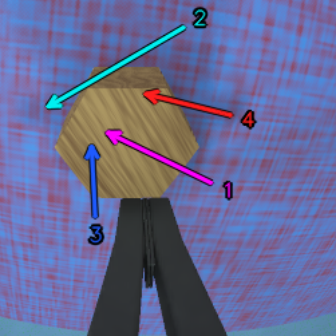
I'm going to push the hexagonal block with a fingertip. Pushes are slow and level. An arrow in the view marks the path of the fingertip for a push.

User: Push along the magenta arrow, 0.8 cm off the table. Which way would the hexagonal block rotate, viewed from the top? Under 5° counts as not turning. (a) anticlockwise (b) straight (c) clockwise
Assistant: c

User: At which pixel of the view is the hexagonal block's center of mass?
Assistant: [126, 131]

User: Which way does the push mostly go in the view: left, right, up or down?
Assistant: left

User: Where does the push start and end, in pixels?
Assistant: From [211, 182] to [108, 132]
